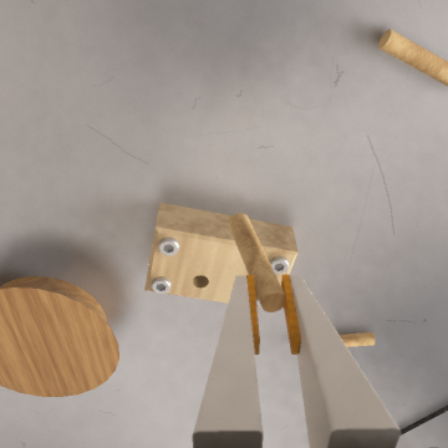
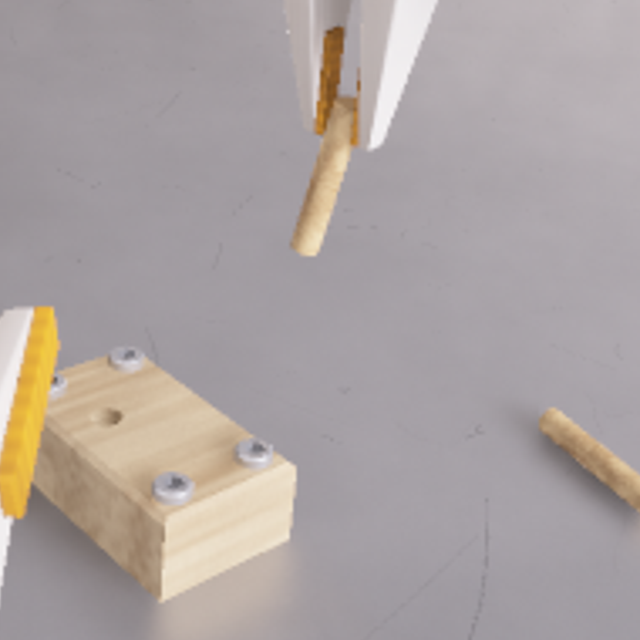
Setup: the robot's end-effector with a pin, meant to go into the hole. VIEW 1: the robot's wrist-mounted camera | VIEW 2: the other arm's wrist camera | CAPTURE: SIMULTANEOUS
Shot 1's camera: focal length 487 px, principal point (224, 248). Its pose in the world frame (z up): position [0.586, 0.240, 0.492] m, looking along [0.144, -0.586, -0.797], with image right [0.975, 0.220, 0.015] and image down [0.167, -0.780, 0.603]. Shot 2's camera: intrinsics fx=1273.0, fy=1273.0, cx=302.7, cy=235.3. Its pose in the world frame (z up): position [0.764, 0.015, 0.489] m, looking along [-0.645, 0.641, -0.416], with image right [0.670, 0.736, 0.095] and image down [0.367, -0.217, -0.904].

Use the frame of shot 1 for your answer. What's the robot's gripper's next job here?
Swing the pin's back end 11.6° left, pivoting on its leading end. Shift the pin 11.7 mm left and 41.7 mm away from the camera. Then guide it straight in.
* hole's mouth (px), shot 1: (200, 281)
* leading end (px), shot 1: (238, 222)
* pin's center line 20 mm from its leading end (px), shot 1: (259, 268)
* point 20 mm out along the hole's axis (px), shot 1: (199, 322)
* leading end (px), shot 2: (304, 247)
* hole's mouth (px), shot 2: (106, 416)
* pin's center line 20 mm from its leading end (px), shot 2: (332, 158)
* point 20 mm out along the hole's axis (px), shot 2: (109, 319)
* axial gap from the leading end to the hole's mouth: 24.1 mm
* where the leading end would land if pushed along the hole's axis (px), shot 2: (293, 355)
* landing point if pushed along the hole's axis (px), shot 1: (235, 177)
